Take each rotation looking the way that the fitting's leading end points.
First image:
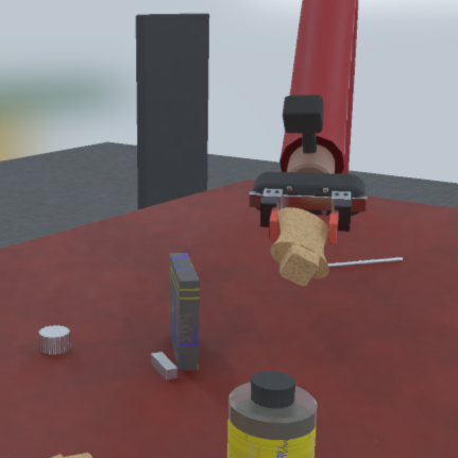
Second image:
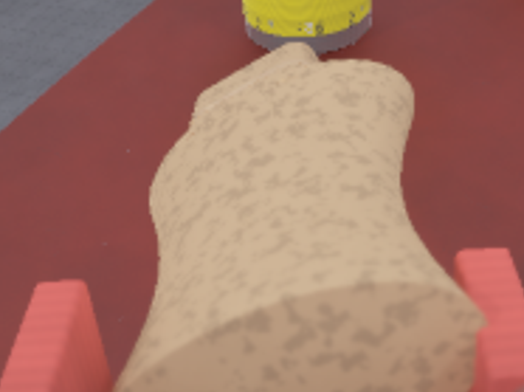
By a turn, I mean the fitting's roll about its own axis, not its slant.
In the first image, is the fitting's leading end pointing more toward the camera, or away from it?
Toward
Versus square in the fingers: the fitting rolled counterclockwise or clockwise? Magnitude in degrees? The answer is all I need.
26.4 deg counterclockwise
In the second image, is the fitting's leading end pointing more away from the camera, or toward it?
Away
